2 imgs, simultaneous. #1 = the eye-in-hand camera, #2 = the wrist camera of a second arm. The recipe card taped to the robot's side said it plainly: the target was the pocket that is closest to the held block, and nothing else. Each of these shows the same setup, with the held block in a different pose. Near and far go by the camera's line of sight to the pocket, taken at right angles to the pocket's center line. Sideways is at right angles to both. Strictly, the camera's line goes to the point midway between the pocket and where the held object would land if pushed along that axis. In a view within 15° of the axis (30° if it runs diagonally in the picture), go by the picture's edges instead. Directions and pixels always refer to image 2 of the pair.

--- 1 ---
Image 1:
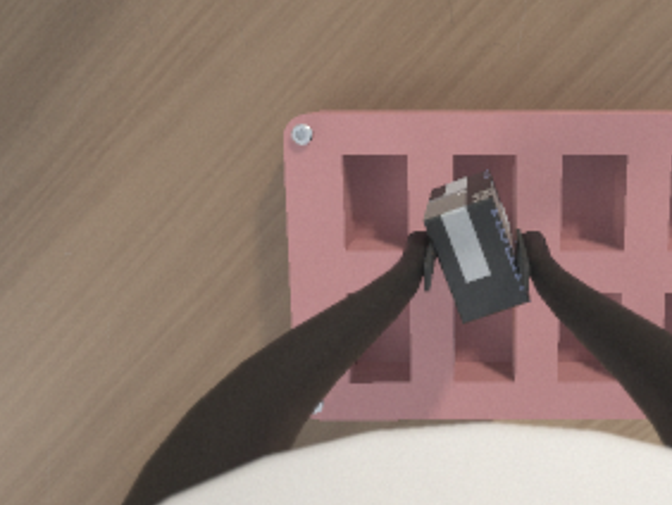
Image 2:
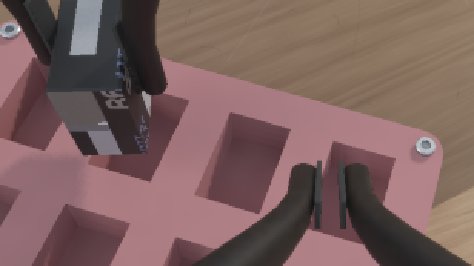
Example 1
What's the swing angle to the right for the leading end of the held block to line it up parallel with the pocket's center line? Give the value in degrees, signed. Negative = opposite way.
-2
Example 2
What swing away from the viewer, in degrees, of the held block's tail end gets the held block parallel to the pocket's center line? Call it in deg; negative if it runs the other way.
+2
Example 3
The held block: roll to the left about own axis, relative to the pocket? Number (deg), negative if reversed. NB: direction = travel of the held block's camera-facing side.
-20
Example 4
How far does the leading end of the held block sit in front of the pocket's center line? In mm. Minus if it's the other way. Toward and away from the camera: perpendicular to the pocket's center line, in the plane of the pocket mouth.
+1
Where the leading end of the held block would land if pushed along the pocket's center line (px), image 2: (128, 136)

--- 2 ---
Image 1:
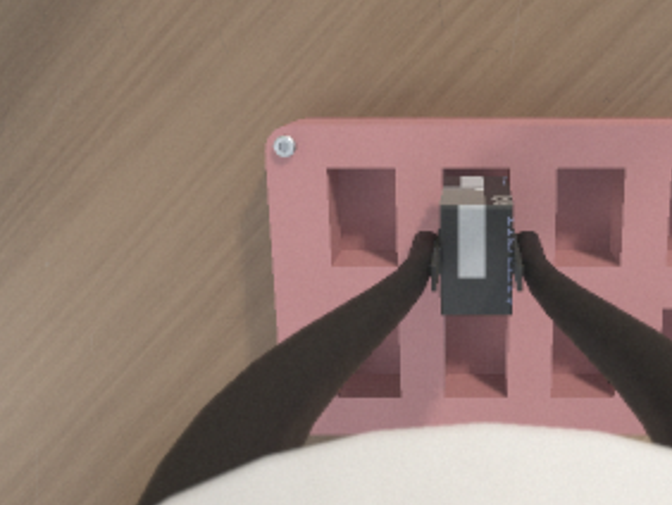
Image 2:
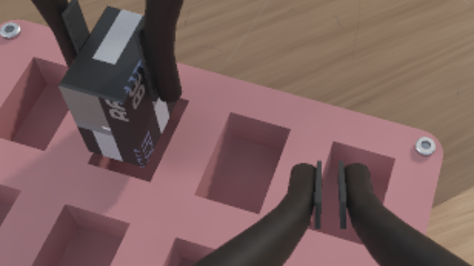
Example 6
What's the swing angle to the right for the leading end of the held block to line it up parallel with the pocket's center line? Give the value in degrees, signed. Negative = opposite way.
0
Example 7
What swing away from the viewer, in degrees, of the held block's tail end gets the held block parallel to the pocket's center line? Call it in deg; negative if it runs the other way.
0
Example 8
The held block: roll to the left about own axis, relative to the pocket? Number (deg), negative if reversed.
0
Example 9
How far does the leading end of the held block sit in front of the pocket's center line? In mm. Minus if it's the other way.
0
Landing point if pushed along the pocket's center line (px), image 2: (140, 131)

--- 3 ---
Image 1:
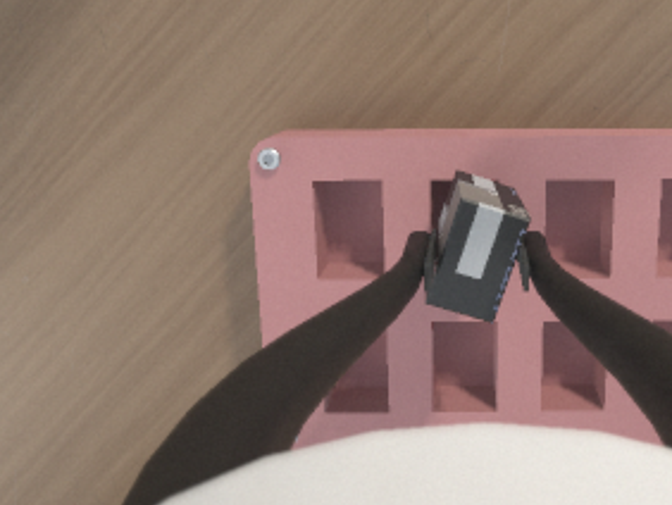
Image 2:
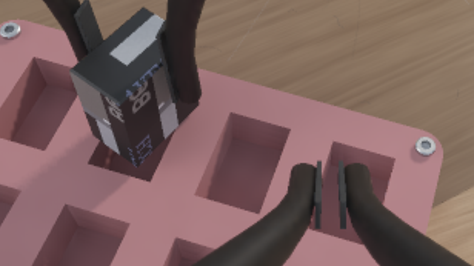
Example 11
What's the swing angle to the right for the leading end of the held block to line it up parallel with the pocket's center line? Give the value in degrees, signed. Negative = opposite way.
+2
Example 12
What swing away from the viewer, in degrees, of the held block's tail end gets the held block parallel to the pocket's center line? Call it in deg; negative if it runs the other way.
+1
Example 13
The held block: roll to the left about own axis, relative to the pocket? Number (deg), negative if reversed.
+19
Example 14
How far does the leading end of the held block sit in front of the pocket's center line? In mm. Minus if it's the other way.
-1
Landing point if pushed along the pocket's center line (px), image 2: (148, 124)
